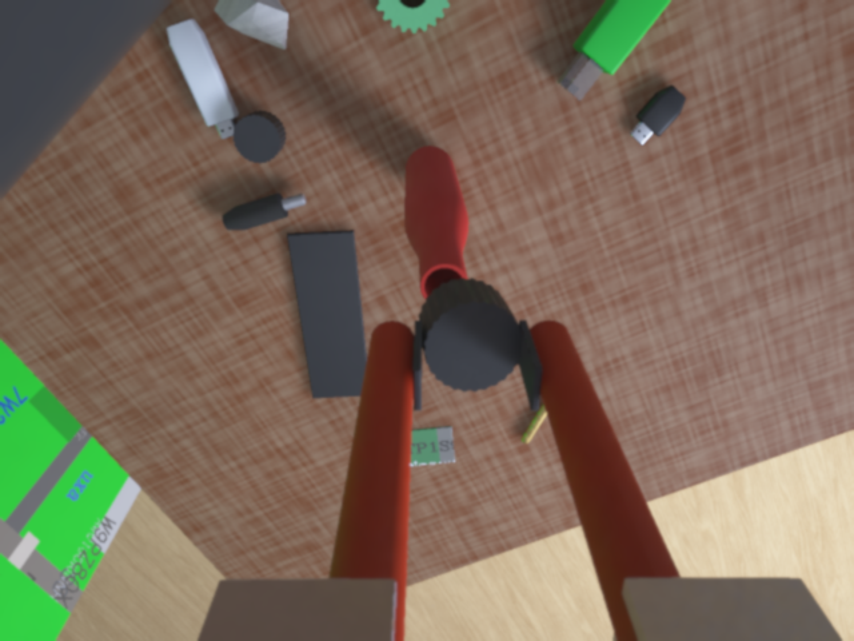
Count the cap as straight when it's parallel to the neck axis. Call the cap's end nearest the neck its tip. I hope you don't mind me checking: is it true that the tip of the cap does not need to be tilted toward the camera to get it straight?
No

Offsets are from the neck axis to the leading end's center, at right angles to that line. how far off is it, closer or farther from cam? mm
closer, 4.3 mm

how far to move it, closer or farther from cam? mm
farther, 4.3 mm

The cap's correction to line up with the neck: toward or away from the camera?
Away

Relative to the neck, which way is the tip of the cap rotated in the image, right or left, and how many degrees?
Left, 5.0 degrees

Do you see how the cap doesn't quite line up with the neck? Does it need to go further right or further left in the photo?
It needs to go further left.

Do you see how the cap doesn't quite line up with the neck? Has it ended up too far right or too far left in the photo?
It's ended up too far right.
